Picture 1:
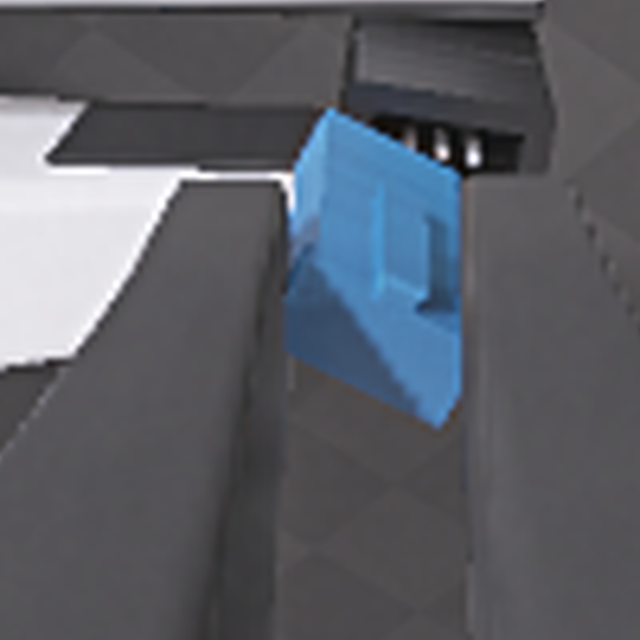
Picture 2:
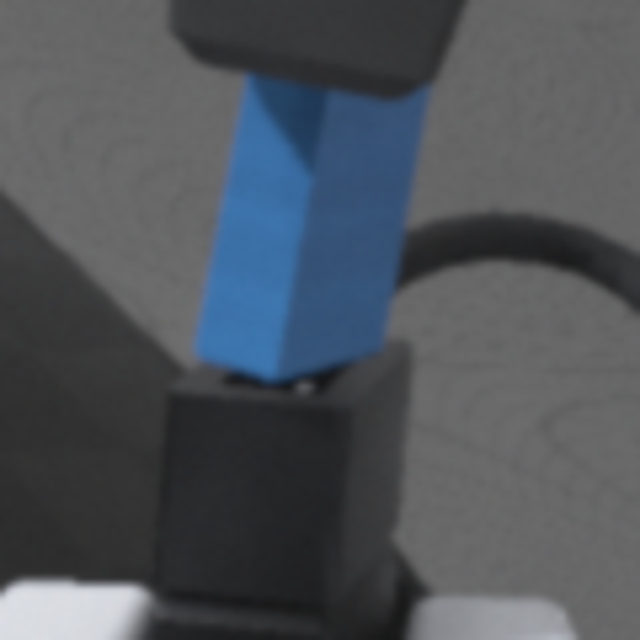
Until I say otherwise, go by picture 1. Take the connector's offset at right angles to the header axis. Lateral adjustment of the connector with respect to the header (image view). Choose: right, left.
Right
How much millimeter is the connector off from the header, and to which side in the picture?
4 mm to the left
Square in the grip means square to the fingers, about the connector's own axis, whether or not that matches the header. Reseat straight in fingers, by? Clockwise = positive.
-28.9°
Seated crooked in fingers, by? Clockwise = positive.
+28.9°
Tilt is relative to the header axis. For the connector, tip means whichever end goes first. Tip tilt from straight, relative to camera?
6.1° toward the camera.
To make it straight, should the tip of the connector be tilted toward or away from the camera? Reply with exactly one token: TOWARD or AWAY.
AWAY
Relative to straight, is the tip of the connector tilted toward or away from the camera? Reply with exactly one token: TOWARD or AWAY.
TOWARD
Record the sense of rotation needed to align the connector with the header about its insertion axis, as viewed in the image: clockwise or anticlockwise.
anticlockwise
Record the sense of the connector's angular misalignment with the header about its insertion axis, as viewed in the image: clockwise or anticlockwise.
clockwise
